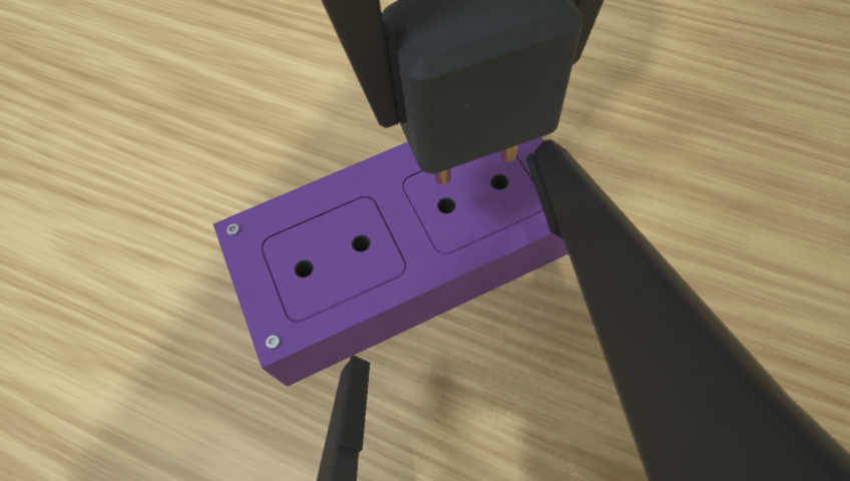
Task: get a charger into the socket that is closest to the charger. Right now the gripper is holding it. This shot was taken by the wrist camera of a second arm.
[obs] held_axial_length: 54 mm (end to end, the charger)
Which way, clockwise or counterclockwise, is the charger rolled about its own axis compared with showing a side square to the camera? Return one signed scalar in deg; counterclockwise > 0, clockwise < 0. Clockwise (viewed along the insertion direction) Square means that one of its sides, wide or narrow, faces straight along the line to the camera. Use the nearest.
+24
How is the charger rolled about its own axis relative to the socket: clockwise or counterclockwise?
clockwise
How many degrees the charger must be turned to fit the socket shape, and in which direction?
5° counterclockwise
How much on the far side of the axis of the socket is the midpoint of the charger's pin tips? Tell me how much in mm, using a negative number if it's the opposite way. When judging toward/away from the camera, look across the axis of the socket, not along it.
-7.7
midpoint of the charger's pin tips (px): [475, 167]
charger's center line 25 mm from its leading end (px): [477, 107]
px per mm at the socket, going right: 3.1
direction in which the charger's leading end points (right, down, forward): [0.06, 0.43, 0.90]
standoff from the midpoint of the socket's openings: 27.1 mm
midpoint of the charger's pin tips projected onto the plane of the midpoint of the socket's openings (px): [474, 215]
